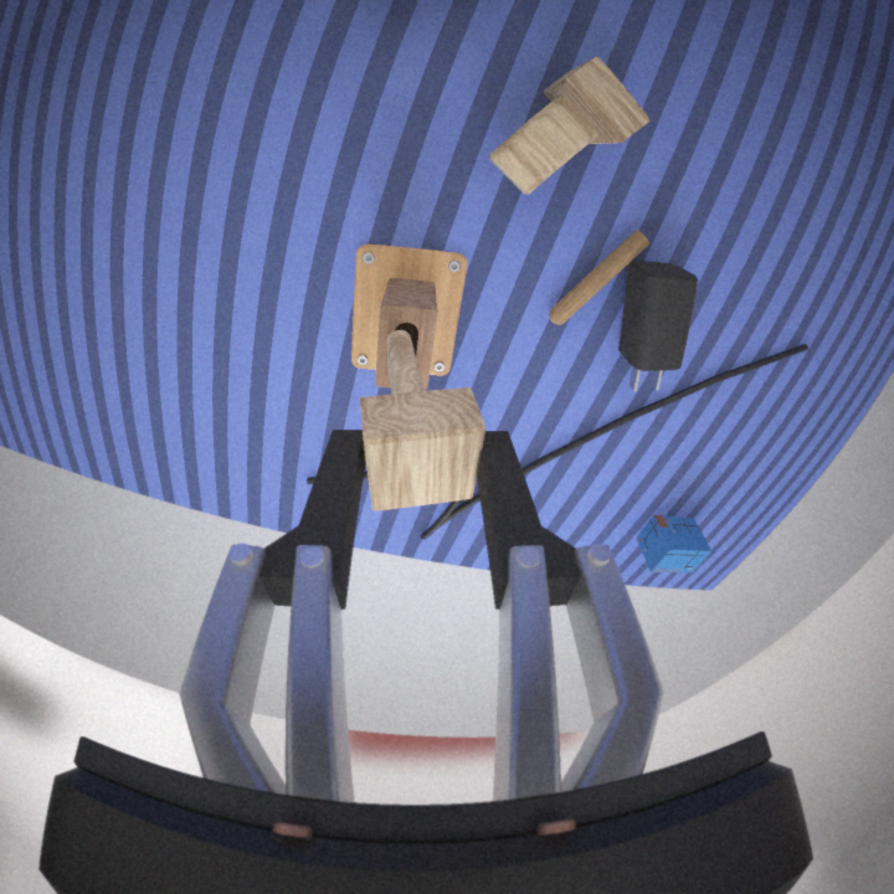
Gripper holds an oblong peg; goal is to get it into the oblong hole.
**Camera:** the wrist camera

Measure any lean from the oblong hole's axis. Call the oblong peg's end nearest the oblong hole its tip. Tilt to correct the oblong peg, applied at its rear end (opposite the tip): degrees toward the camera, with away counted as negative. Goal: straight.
9°

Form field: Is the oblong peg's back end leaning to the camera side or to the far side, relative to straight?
The back end leans 9° to the far side.

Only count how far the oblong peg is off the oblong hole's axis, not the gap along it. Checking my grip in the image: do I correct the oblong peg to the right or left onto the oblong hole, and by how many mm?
Right, 2 mm

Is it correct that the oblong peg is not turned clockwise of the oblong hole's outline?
Yes

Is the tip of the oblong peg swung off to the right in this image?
No.
